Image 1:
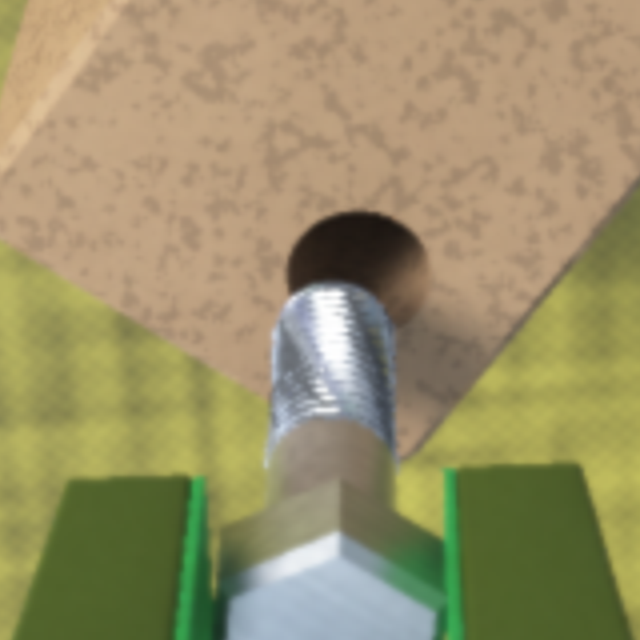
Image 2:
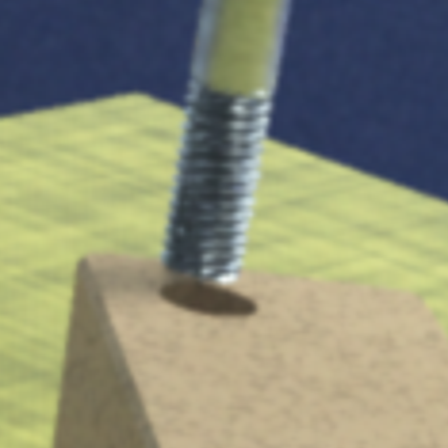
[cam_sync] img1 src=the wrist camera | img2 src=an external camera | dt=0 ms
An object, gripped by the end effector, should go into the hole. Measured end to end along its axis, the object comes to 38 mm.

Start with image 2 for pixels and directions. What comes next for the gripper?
Move the object 1.3 mm right and 3.5 mm toward the camera. Then push it straight in.

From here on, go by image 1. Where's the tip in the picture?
(334, 333)

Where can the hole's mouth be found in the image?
(359, 275)

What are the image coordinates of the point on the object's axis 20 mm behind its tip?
(331, 487)

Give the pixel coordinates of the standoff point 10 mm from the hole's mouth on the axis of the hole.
(358, 350)

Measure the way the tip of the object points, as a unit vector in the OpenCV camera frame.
[-0.03, -0.40, 0.92]

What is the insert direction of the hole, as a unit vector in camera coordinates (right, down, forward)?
[-0.03, -0.43, 0.90]

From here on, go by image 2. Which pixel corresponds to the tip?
(199, 269)

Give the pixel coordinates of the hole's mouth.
(208, 300)

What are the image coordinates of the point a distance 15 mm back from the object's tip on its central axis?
(226, 117)

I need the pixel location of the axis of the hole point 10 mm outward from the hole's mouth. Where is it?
(224, 198)

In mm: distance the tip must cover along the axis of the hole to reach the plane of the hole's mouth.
1.7 mm

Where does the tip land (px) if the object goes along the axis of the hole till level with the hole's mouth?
(196, 286)

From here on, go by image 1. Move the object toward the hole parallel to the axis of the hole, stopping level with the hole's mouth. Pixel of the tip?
(334, 320)

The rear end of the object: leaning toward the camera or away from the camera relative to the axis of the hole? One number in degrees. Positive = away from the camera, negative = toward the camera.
-2.0

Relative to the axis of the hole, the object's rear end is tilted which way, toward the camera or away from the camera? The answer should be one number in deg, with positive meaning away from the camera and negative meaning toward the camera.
-2.0
